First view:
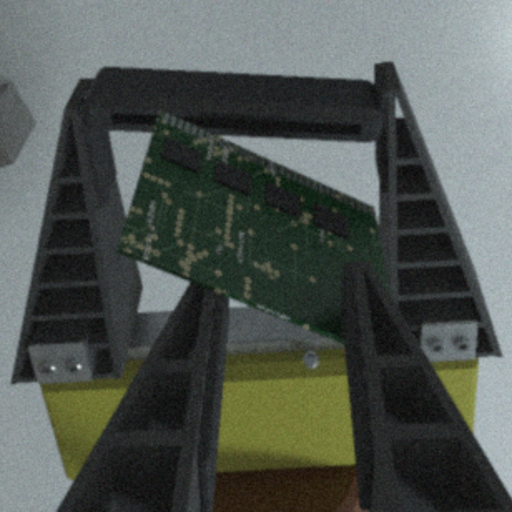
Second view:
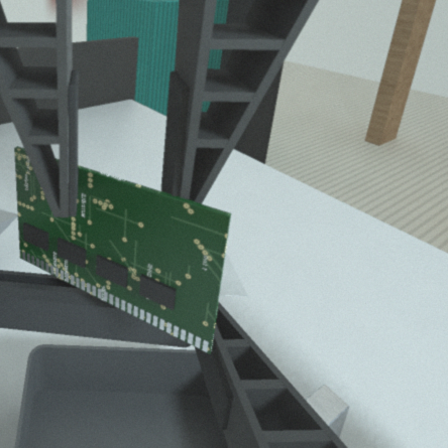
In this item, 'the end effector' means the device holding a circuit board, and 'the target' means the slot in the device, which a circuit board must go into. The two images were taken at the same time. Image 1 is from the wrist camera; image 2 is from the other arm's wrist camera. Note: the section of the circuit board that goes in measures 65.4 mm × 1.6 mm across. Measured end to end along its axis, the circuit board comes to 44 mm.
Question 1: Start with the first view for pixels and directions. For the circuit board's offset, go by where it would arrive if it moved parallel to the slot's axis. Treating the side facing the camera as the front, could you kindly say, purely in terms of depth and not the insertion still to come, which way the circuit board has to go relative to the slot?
Toward the front

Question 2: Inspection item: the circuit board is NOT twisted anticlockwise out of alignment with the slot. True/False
True

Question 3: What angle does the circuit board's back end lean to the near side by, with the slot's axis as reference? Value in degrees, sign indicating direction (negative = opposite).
0

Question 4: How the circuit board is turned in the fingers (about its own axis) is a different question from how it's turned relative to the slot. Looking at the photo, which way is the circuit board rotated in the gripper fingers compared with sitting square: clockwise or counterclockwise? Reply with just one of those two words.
clockwise

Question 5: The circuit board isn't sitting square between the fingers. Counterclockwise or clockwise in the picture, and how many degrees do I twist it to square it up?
Counterclockwise, 30°

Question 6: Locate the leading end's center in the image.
[269, 161]

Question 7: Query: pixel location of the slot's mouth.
[237, 124]

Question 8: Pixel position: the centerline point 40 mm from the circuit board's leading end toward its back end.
[265, 294]

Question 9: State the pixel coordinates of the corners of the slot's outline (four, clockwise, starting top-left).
[111, 112], [361, 124], [360, 135], [111, 123]

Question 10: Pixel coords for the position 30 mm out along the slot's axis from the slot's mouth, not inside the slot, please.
[228, 209]

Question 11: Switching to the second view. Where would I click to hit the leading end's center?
[102, 298]

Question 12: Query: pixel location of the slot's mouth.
[76, 284]

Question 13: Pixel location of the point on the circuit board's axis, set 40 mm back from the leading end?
[106, 186]

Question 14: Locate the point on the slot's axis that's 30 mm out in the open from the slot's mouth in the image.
[76, 208]

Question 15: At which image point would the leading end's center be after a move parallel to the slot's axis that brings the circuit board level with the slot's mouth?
[102, 308]

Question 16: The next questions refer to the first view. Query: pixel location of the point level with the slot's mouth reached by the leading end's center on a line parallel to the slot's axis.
[270, 151]

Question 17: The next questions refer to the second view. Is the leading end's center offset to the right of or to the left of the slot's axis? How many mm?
Right, 8.7 mm

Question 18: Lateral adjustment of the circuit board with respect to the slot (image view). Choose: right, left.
Left

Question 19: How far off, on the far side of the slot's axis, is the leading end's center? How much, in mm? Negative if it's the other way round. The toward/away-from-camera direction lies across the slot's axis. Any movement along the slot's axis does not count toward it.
-9.1

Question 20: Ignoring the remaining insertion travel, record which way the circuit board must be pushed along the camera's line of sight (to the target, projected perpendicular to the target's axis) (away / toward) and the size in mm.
Away, 9.1 mm
